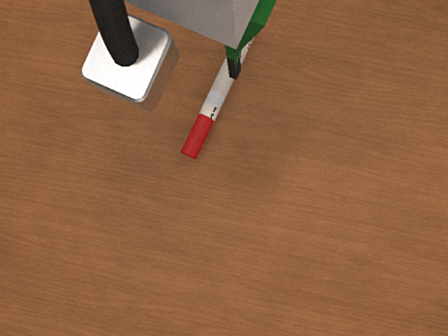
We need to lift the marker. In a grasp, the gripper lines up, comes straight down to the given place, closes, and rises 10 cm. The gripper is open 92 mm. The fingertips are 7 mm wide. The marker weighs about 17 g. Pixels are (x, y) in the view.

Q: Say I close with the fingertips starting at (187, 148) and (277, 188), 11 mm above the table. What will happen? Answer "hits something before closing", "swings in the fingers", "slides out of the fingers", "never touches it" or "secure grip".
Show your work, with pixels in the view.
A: Way in: a finger hits the marker at (184, 150).
Answer: hits something before closing
